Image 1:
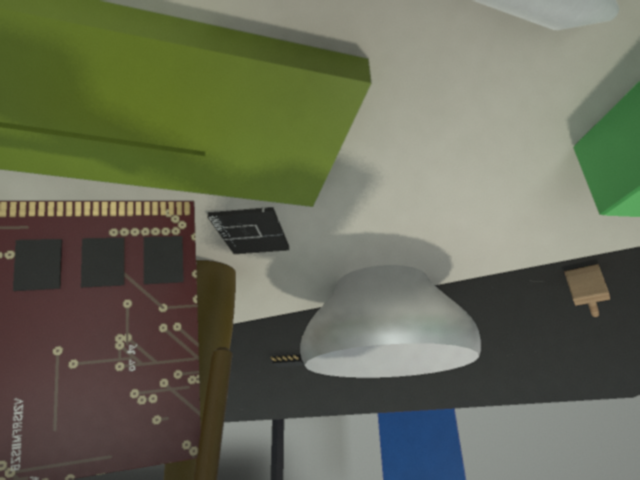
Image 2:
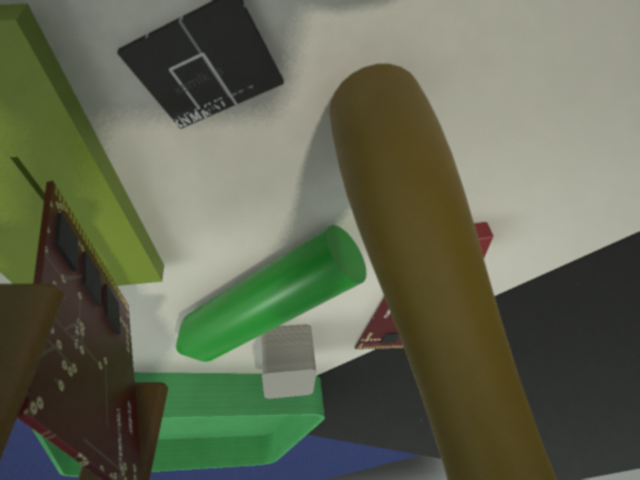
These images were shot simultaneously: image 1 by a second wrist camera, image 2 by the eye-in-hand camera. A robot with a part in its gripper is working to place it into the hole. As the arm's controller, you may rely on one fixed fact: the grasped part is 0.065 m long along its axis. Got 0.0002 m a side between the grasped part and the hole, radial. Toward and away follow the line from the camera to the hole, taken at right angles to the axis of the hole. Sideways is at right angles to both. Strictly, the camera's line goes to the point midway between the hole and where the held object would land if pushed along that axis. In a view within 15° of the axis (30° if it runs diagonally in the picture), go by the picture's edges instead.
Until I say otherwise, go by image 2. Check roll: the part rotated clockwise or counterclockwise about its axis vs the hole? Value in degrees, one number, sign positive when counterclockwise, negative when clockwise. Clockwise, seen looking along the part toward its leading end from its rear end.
0

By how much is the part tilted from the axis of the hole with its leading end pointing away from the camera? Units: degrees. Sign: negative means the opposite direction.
15

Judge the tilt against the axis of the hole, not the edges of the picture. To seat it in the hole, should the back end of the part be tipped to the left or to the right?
left

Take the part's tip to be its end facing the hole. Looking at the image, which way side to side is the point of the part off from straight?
Left
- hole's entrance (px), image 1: (91, 137)
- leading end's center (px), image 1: (84, 201)
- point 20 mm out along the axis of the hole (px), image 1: (71, 207)
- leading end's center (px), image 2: (93, 252)
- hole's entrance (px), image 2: (63, 223)
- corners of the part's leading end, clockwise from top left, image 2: (47, 183), (54, 182), (127, 302), (123, 304)
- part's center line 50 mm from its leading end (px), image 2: (94, 403)
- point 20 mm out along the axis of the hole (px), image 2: (45, 276)
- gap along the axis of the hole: 11.7 mm
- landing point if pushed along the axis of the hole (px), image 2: (101, 222)
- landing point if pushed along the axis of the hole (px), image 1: (95, 164)

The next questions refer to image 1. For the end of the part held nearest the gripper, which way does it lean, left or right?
right
